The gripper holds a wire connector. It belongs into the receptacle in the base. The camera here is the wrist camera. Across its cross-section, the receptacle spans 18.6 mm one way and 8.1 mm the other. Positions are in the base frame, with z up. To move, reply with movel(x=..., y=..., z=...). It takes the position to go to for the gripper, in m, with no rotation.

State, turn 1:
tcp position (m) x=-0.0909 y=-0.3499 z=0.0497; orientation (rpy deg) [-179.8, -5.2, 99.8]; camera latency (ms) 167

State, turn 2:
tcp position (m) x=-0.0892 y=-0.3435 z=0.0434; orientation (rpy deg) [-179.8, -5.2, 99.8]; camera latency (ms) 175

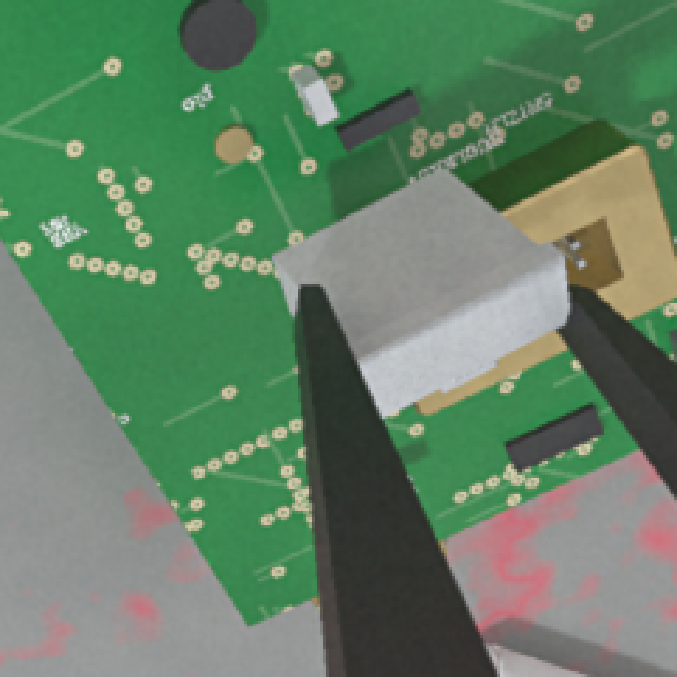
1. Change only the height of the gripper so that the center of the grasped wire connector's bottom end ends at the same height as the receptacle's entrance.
movel(x=-0.0892, y=-0.3435, z=0.0406)
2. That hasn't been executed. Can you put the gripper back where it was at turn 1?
movel(x=-0.0909, y=-0.3499, z=0.0497)
